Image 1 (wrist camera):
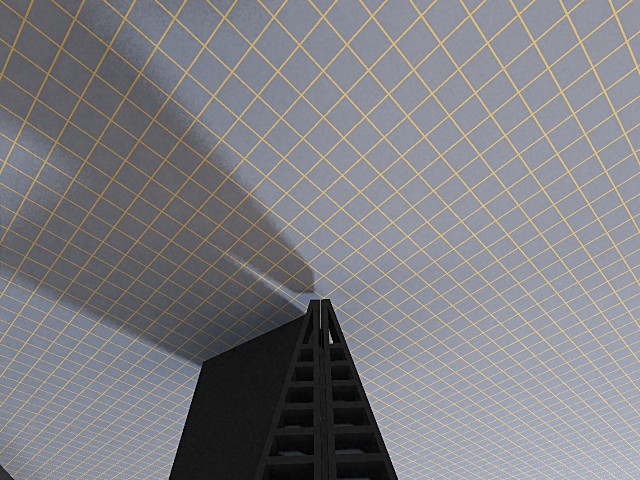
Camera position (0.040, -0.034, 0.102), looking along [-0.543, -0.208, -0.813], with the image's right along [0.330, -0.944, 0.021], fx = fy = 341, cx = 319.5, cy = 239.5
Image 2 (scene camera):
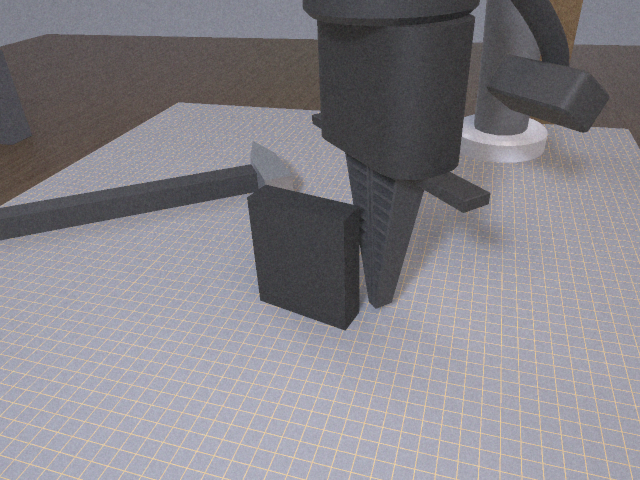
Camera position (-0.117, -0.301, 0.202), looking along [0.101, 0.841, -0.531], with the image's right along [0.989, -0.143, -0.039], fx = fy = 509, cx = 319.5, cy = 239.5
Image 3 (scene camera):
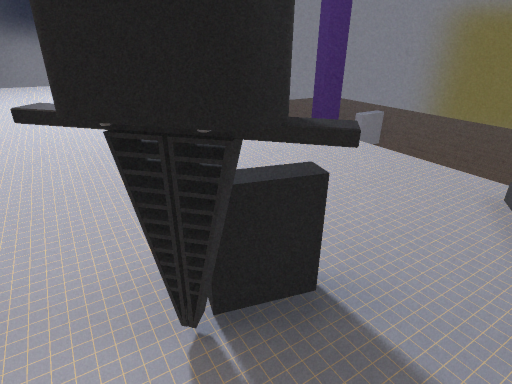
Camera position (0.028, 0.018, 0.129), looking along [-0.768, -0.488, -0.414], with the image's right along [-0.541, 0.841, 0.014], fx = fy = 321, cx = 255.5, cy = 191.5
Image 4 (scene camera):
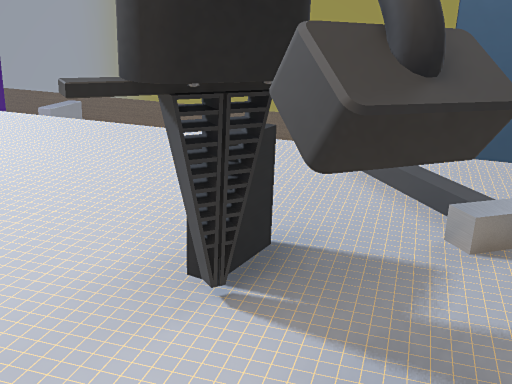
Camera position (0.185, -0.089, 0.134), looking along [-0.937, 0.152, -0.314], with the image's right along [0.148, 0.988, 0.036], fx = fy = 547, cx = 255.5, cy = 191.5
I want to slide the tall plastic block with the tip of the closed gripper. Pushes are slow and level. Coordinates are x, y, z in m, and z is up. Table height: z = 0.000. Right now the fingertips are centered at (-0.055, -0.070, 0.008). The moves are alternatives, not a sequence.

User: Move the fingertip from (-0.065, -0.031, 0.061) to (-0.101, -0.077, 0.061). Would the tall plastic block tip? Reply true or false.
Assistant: true

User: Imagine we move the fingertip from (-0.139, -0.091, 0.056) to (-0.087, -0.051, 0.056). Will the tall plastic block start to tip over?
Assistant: Yes.

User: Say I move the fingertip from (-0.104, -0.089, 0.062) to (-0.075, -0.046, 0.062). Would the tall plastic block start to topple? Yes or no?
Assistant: Yes

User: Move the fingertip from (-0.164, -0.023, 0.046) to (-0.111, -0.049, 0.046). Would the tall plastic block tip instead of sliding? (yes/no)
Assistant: no

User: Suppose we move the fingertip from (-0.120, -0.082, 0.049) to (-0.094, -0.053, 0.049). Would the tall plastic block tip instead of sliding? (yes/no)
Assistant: yes
